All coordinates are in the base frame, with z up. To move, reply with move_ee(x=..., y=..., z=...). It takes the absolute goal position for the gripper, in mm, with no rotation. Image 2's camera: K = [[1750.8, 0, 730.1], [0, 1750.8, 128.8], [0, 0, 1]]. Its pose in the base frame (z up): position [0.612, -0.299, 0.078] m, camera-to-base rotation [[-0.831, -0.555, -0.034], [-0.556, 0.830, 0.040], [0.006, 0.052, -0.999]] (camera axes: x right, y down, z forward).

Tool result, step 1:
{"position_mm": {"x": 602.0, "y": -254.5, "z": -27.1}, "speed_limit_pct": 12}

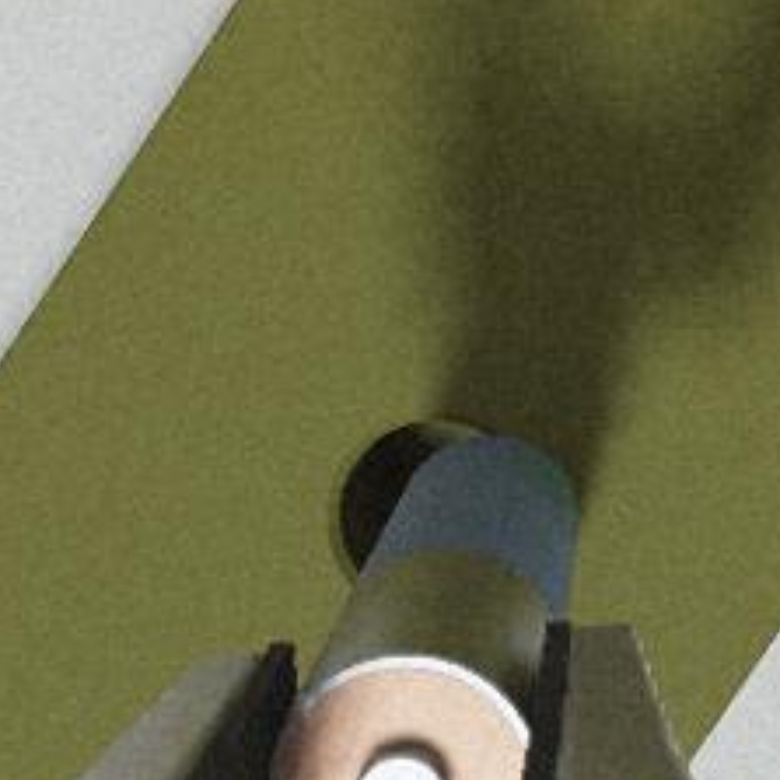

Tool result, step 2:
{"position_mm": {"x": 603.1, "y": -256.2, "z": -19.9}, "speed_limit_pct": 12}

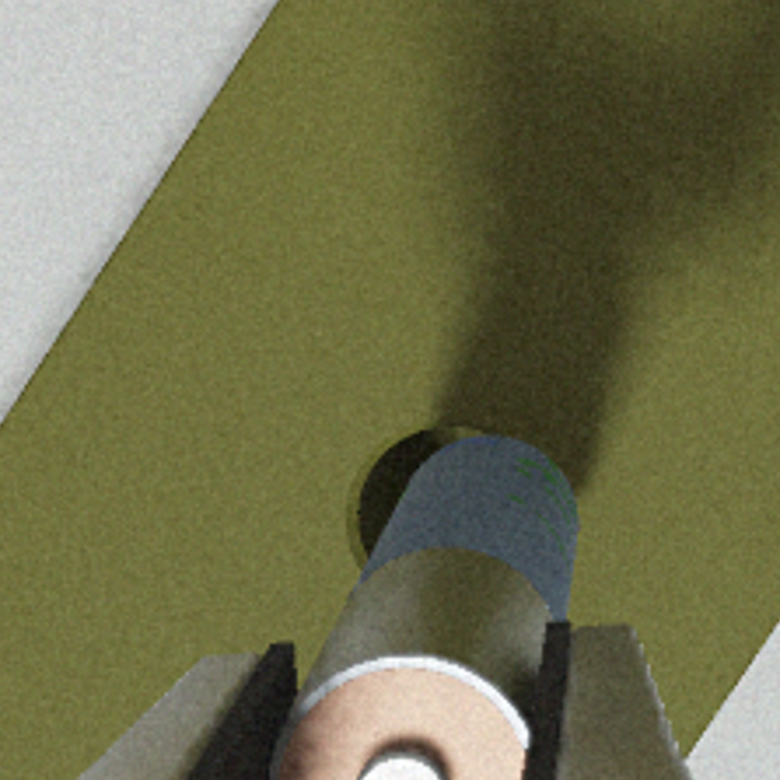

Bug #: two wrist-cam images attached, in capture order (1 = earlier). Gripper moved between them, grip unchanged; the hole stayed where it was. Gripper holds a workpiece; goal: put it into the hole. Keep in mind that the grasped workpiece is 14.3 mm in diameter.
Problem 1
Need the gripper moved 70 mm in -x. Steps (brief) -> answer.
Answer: Now at {"x": 603.1, "y": -256.2, "z": -19.9}
Move by {"x": -70.0, "y": 0.0, "z": 0.0}
x: 603.1 - 70.0 = 533.1
y: -256.2 + 0.0 = -256.2
z: -19.9 + 0.0 = -19.9
So: move_ee(x=533.1, y=-256.2, z=-19.9)
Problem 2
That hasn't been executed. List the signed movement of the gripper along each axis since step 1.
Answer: {"x": 1.1, "y": -1.7, "z": 7.2}
